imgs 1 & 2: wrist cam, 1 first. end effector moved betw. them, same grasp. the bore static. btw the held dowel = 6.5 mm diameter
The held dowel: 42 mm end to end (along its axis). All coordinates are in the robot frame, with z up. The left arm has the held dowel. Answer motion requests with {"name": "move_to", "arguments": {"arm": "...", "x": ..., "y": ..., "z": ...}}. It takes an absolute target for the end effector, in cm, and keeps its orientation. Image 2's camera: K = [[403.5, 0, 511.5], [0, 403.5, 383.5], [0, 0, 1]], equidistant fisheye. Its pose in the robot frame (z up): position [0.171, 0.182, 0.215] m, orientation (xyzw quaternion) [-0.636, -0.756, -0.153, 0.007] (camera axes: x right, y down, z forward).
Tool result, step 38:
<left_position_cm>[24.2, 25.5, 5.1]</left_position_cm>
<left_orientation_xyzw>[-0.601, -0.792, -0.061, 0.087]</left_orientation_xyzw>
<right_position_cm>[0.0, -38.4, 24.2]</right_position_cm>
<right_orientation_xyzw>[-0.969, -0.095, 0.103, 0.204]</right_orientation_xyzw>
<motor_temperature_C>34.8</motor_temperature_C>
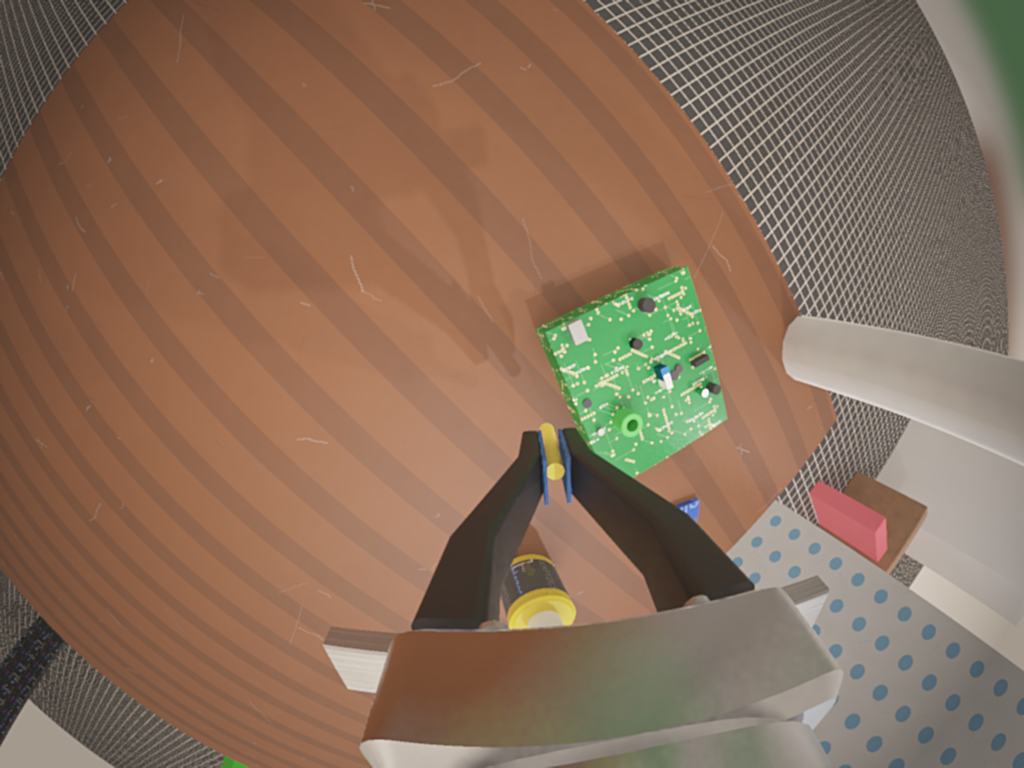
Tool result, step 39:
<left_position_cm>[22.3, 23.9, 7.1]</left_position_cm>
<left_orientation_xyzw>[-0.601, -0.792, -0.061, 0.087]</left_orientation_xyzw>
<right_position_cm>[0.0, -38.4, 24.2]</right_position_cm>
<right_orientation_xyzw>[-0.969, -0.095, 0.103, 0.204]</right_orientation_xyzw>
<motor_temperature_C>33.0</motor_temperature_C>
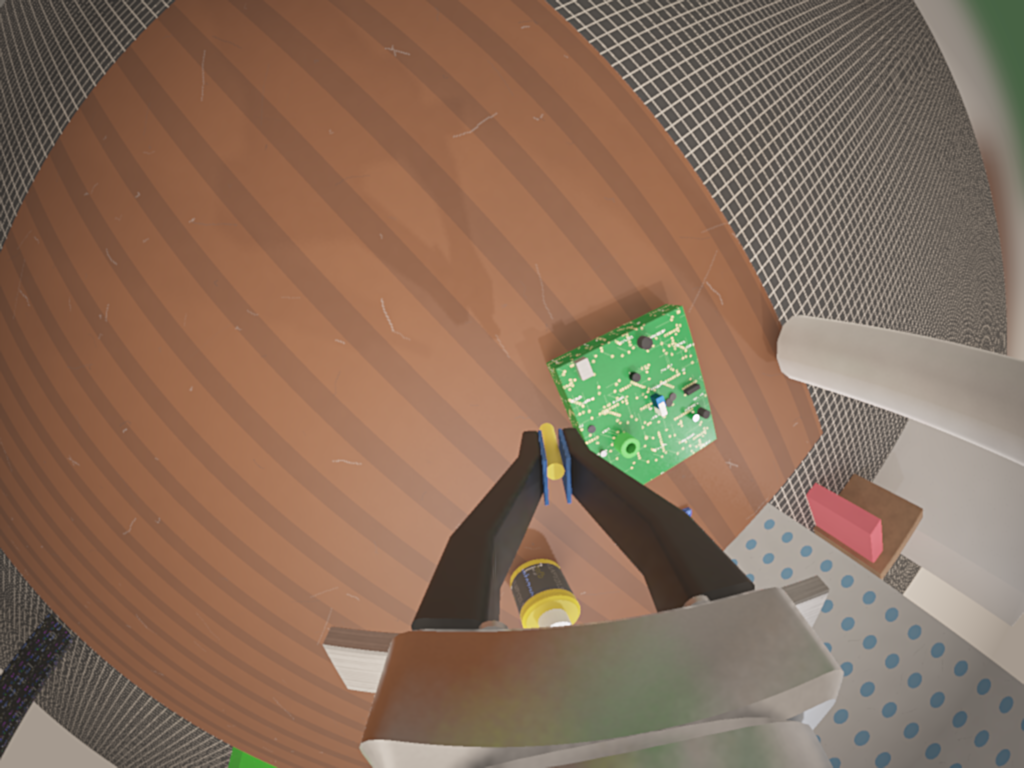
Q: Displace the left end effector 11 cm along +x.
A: {"name": "move_to", "arguments": {"arm": "left", "x": 33.3, "y": 23.9, "z": 7.1}}
